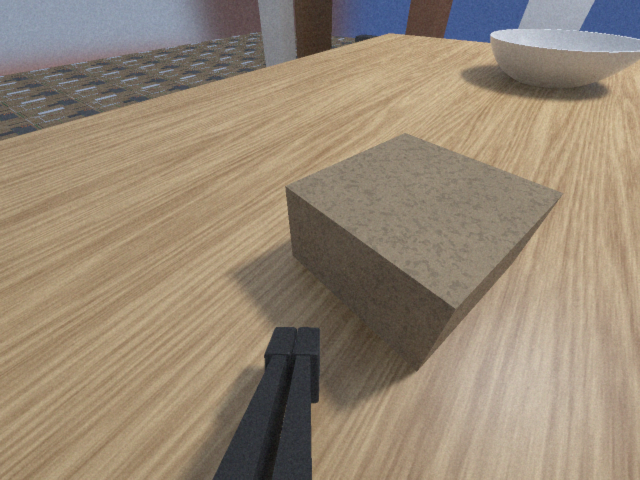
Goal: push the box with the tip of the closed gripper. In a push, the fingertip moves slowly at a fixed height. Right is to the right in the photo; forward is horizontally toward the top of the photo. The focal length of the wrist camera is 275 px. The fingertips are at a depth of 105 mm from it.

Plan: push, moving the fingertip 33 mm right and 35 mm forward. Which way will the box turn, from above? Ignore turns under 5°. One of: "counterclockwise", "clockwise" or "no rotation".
no rotation
